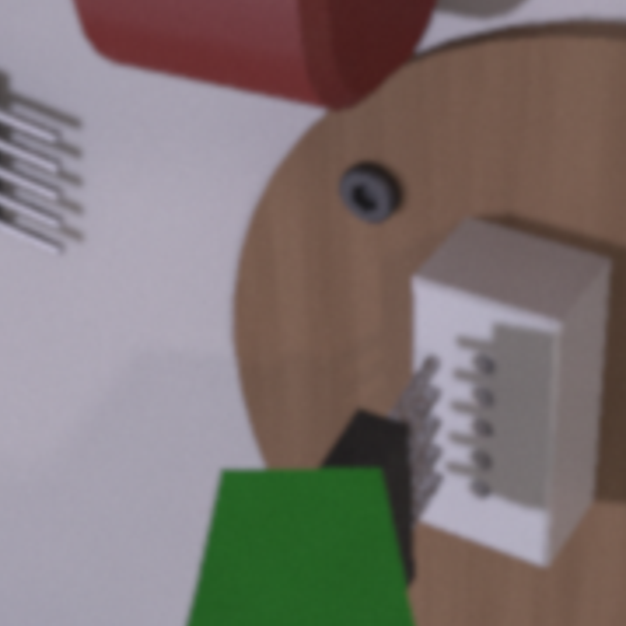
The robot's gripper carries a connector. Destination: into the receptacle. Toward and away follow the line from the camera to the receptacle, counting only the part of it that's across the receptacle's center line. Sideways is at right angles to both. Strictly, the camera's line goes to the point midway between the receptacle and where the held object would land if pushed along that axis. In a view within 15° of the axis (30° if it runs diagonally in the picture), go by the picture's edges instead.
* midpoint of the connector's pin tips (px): [435, 420]
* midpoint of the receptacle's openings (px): [480, 429]
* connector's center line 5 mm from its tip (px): [410, 460]
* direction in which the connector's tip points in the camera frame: [0.46, -0.63, 0.63]
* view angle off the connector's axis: 51.0 deg
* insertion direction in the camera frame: [0.51, -0.54, 0.67]
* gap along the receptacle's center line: 2 mm
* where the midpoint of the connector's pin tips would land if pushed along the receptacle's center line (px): [446, 406]
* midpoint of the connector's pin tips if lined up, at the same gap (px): [469, 443]

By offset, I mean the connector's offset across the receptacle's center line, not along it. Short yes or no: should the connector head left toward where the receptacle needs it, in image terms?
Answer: No

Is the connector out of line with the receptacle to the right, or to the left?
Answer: left

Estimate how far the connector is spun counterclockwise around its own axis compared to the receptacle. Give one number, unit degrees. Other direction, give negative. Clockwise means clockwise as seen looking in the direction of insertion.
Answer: -1.1

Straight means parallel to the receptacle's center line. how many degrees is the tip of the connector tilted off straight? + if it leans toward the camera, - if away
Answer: +3.1°

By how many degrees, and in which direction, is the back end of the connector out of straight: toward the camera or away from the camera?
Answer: 3.1°, away from the camera

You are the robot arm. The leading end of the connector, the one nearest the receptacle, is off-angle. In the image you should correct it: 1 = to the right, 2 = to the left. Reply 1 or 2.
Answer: 1

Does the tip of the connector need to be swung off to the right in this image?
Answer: Yes.
